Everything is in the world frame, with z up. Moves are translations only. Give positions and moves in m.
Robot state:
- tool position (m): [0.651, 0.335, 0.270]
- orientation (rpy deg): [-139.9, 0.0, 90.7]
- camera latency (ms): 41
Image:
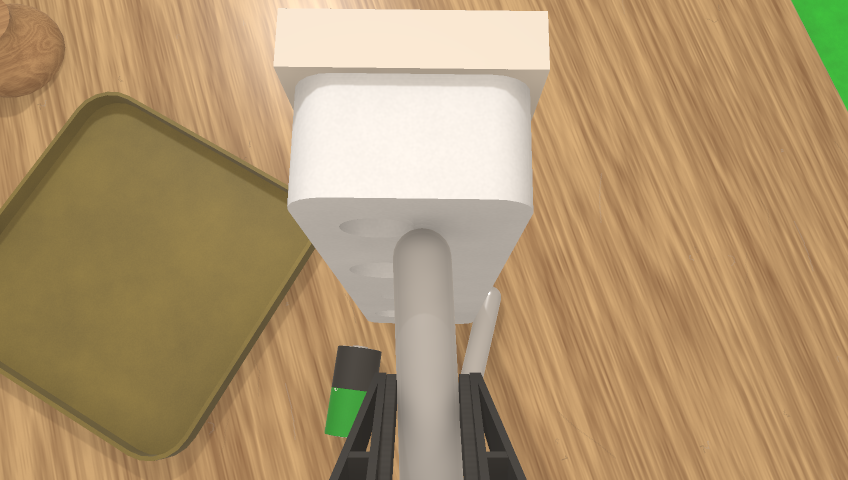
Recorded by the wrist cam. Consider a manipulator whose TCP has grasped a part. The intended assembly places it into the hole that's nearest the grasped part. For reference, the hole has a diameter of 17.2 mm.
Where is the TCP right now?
[0.651, 0.335, 0.270]
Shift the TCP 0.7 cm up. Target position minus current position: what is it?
[0.000, 0.000, 0.007]
